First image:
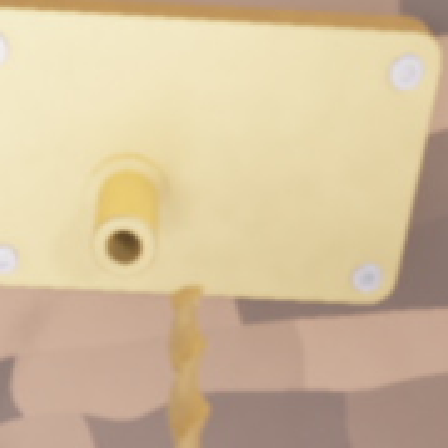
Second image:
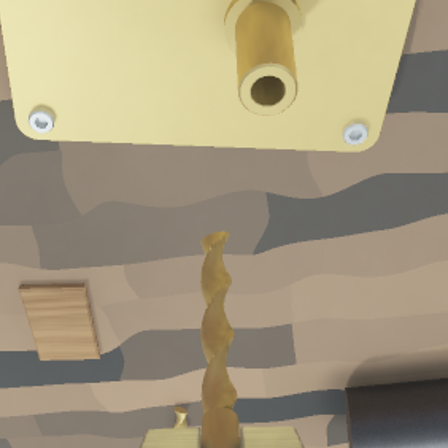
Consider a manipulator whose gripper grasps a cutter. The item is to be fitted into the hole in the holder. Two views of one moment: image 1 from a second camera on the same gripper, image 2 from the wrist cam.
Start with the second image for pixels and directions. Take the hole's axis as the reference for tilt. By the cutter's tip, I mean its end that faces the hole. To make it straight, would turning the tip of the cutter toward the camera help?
Yes
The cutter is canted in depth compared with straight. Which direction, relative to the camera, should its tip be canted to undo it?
Toward the camera
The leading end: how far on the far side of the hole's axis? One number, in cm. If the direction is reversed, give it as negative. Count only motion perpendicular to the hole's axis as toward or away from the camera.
0.6
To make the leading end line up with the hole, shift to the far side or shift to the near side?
Near side
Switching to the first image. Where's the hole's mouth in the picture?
[123, 247]
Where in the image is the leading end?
[186, 292]
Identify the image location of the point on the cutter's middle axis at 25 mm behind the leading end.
[188, 422]
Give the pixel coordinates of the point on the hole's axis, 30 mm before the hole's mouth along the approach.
[115, 345]
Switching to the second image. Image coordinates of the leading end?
[215, 238]
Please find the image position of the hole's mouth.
[268, 91]
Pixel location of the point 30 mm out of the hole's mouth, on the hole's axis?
[277, 212]
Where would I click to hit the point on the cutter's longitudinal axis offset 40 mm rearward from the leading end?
[220, 423]
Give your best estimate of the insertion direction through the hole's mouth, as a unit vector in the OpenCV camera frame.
[-0.01, -0.84, 0.55]
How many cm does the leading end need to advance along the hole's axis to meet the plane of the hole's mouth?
2.8 cm
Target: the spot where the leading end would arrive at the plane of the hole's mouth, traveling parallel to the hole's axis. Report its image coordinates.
[212, 125]
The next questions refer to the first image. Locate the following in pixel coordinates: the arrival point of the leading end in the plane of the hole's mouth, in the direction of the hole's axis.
[185, 205]
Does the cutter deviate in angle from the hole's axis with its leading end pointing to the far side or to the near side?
Near side
